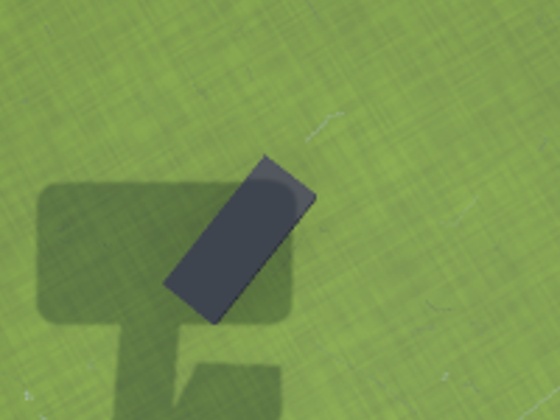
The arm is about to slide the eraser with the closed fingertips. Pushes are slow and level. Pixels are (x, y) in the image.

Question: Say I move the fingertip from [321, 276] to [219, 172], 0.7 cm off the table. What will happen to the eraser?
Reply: It slides, and turns counterclockwise by about 40° (seen from above).
